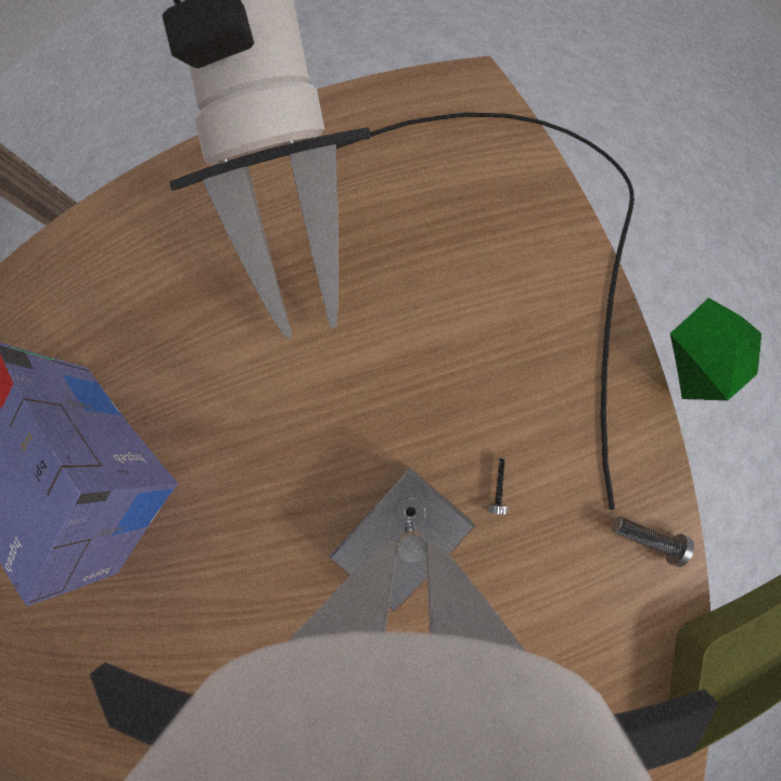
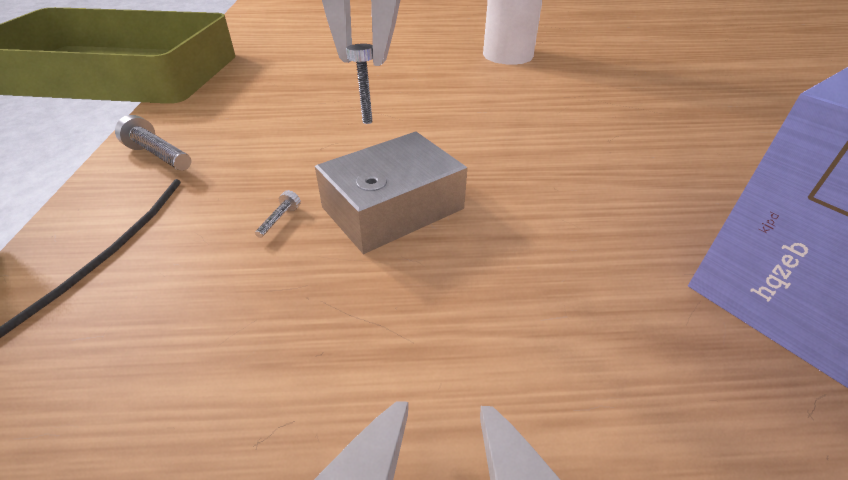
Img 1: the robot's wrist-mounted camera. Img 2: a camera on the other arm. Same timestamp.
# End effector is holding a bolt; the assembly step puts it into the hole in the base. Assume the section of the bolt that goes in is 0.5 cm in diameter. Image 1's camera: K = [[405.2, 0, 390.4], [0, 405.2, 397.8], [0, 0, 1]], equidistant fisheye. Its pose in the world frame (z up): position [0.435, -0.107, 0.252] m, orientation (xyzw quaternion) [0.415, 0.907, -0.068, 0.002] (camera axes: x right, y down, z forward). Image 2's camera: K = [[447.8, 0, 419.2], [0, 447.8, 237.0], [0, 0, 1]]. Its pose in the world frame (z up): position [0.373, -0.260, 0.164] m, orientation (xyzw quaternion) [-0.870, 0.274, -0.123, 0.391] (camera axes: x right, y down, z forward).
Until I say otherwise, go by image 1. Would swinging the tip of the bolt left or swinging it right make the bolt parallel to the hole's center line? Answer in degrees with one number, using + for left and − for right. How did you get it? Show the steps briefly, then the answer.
Tip at (409, 525)
30 mm back along its center line: (411, 545)
If it were straight, that would be at (408, 539)
The difference has a component of 3.7 px right
At about 2.54 px/mm, that's 3.7 / 2.54 = 1.5 mm
Its back end leans asin(1.5 / 30) = 3° that way, so its tip points left
So: -3

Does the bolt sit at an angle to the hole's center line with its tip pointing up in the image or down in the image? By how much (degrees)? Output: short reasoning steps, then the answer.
Tip at (409, 525)
30 mm back along its center line: (411, 545)
If it were straight, that would be at (408, 539)
The difference has a component of 5.6 px down in the image
At about 2.42 px/mm, that's 5.6 / 2.42 = 2.3 mm
Its back end leans asin(2.3 / 30) = 4° that way, so its tip points up in the image
So: 4° up

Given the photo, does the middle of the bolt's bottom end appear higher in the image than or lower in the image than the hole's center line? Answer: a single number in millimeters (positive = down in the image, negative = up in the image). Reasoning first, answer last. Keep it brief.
Tip at (409, 525), hole at (410, 512)
Gap along the axis ≈ 32.4 mm
Pushed straight in, it lands at (410, 514)
Its miss has a component of 1.6 px down in the image
Scale that way ≈ 1.79 px/mm
Offset = 1.6 / 1.79 = 0.9 mm
So: 0.9
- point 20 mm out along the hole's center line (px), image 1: (410, 518)
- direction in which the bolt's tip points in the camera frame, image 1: [0.01, 0.04, 1.00]
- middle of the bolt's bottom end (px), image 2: (367, 122)
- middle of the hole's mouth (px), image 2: (371, 180)
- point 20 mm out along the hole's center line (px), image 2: (368, 146)
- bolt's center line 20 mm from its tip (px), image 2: (363, 79)
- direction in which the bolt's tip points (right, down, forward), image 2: [0.03, 0.80, 0.60]
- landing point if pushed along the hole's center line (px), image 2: (372, 179)
